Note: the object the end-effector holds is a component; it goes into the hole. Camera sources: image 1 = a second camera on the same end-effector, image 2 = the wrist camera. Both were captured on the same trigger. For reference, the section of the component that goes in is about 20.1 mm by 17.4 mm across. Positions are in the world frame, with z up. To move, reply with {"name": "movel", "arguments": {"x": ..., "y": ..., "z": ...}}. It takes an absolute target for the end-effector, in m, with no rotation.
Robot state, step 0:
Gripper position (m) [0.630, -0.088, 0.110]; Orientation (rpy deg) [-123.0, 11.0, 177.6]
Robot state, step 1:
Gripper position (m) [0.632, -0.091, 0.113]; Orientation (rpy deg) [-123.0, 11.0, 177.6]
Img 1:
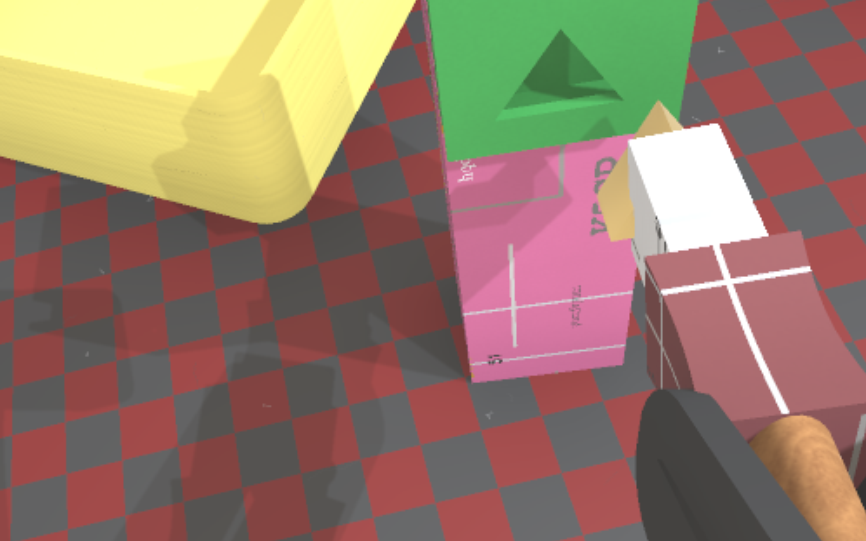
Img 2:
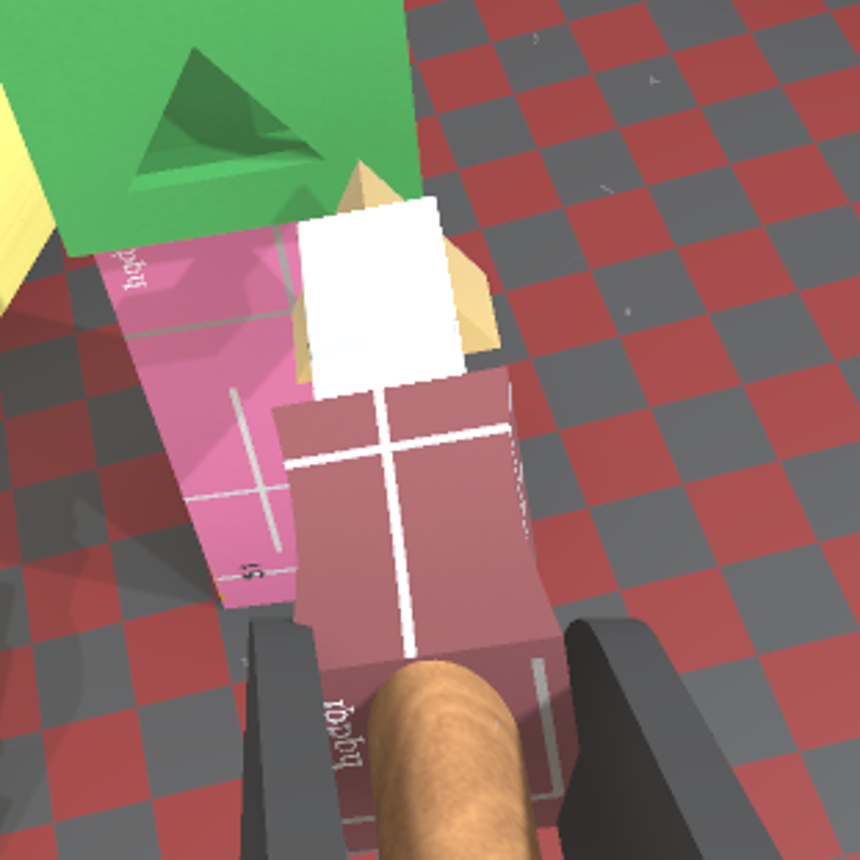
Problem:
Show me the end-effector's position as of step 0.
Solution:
[0.630, -0.088, 0.110]
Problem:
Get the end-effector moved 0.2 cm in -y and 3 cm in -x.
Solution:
{"name": "movel", "arguments": {"x": 0.602, "y": -0.093, "z": 0.113}}
